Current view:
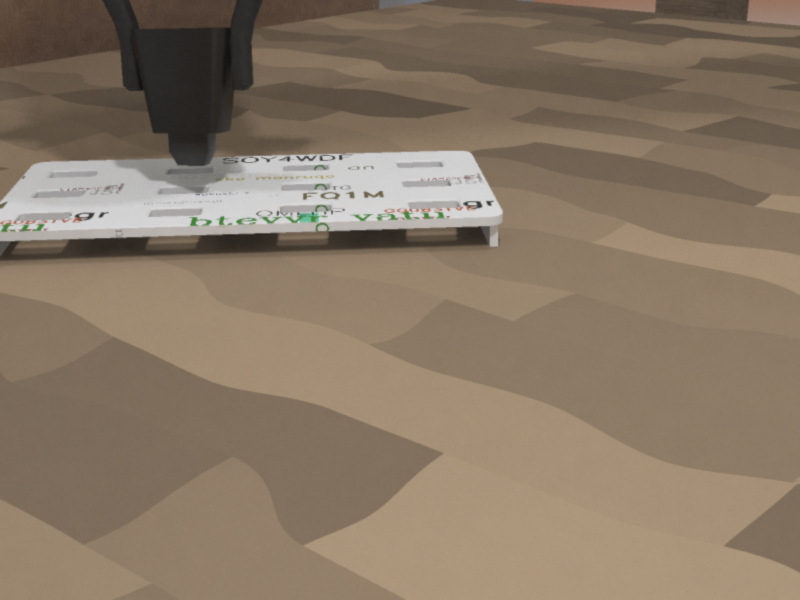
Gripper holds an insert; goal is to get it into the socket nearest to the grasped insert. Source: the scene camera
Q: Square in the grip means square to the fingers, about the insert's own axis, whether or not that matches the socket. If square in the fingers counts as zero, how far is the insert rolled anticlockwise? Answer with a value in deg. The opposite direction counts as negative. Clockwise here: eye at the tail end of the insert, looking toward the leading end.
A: 0

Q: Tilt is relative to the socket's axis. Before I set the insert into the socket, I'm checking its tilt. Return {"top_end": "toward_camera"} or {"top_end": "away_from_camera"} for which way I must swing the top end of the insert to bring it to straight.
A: {"top_end": "toward_camera"}

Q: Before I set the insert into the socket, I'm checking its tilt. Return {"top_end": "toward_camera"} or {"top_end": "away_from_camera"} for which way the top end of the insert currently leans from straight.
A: {"top_end": "away_from_camera"}

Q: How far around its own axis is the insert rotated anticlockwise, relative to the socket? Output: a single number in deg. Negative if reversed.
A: -19

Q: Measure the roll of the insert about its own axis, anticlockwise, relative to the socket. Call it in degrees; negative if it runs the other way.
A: -19

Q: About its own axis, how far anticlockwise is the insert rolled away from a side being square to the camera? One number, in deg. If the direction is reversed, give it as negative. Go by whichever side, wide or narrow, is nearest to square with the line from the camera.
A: -25

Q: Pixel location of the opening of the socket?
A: (183, 189)

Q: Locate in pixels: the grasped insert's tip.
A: (193, 164)

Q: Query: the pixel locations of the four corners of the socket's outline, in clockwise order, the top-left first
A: (160, 186), (208, 185), (206, 192), (157, 194)

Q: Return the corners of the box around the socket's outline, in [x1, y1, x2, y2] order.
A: [157, 185, 208, 194]

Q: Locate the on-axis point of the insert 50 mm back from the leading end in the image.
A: (185, 34)

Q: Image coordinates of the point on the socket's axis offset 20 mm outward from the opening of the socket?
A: (179, 140)

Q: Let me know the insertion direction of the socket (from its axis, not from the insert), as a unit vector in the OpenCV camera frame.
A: [0.01, 0.93, 0.37]

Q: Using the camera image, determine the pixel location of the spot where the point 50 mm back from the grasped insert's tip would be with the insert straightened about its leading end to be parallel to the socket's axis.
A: (183, 36)

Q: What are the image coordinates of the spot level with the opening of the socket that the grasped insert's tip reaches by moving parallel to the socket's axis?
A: (195, 189)

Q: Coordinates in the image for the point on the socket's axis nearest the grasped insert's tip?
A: (181, 165)
